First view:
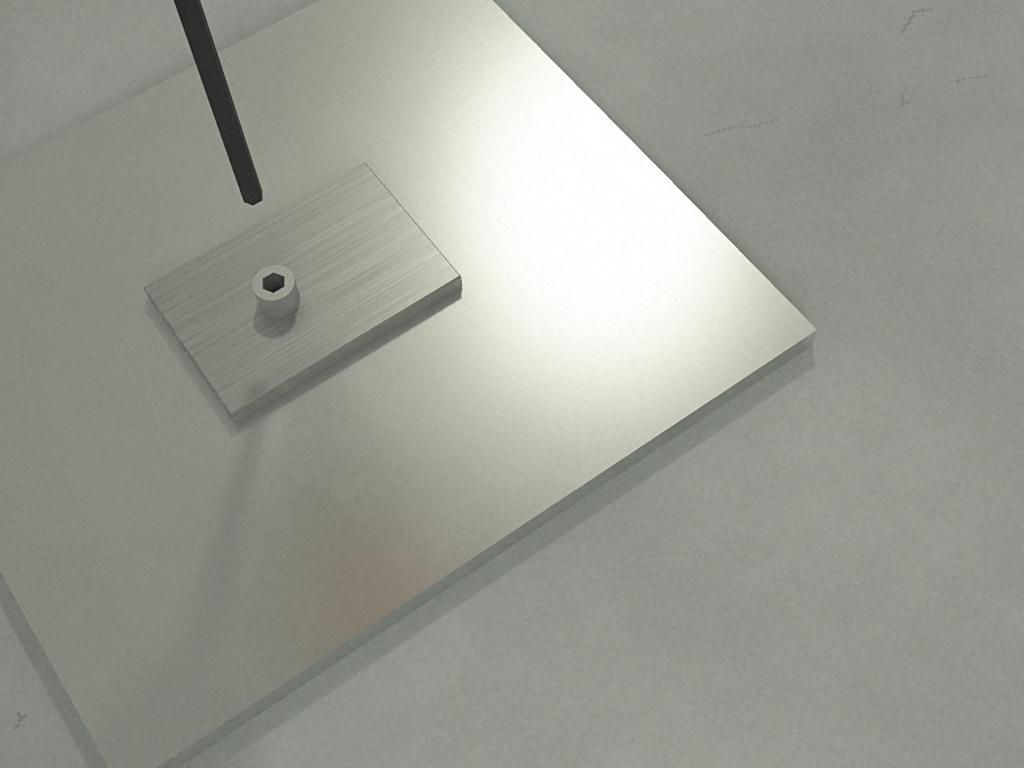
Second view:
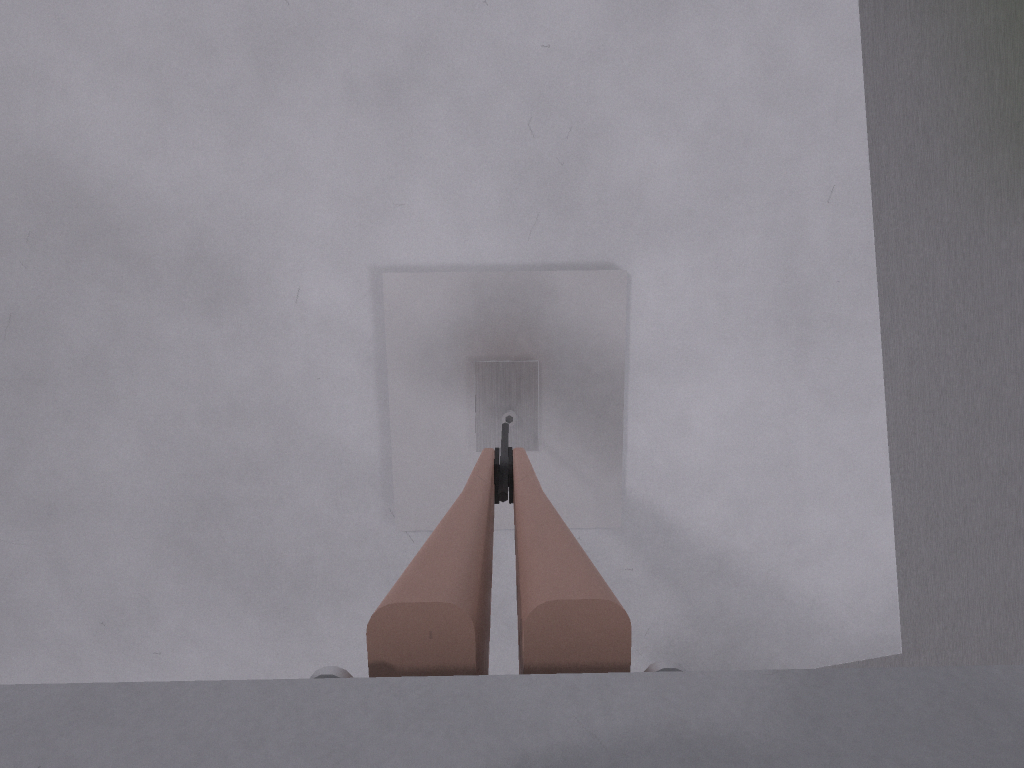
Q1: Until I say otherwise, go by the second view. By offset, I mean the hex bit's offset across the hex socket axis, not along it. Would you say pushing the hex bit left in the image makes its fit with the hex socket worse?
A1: Yes

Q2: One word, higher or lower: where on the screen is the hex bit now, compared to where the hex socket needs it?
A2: higher
